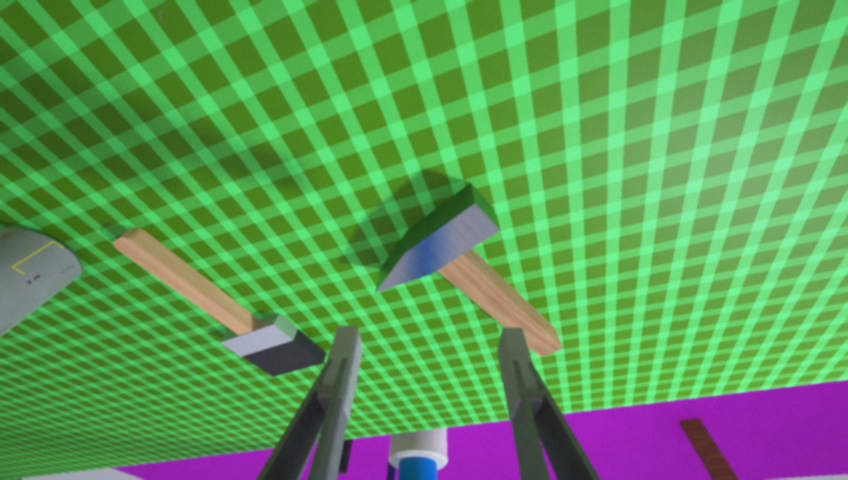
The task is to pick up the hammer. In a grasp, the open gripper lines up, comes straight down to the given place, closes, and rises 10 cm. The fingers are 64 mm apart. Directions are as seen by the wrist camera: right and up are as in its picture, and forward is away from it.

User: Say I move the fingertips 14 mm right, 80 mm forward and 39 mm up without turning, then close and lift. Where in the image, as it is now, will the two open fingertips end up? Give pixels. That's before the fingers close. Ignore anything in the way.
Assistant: [403, 248] and [491, 249]

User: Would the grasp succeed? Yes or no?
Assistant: No

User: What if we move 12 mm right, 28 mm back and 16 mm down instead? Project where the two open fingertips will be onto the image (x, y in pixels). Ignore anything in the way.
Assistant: [377, 405] and [550, 408]

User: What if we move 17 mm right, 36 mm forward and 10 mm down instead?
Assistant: [402, 335] and [512, 337]

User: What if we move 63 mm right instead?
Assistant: [497, 337] and [636, 339]

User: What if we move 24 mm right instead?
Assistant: [411, 337] and [550, 339]
